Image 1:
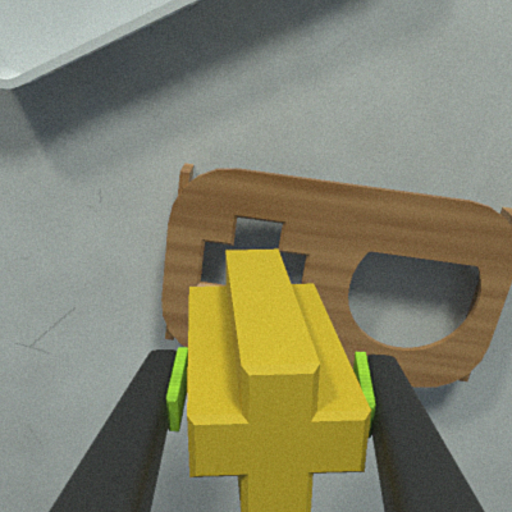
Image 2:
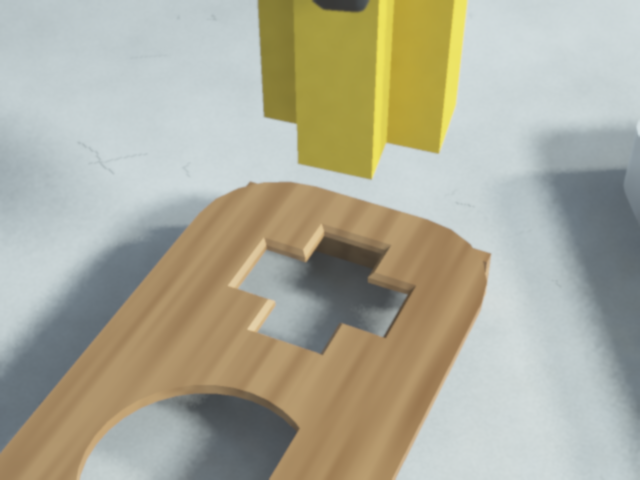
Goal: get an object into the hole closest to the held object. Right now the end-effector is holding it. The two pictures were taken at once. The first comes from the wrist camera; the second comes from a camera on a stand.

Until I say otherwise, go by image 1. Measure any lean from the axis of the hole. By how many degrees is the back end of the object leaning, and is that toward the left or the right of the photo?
6.3°, toward the right.

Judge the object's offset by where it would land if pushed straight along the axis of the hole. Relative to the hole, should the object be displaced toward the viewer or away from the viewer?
Away from the viewer

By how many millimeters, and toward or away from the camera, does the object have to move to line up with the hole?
7.2 mm away from the camera.

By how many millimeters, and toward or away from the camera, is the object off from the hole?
7.2 mm toward the camera.

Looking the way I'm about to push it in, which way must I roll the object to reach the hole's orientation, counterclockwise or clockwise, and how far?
Clockwise, 7.6°.

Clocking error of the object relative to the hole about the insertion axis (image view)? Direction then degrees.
CCW 7.6 deg

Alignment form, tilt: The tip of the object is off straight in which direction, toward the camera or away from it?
The tip is off straight by 2.1° away from the camera.
